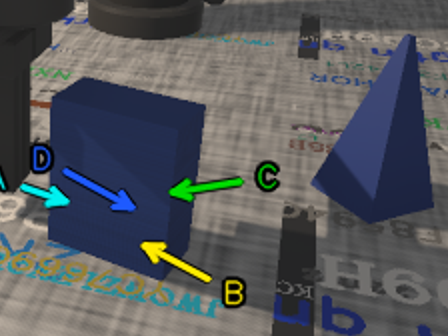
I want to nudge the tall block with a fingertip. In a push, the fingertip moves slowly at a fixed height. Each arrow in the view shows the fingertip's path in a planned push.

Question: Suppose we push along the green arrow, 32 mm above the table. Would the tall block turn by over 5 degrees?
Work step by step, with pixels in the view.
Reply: The push goes from [239, 181] to [173, 192].
In the view, it goes mostly left.
The center of mass is at [122, 176].
The push's line passes below the center of mass.
Pushing left, below the center of mass, turns it clockwise.
Answer: Yes.
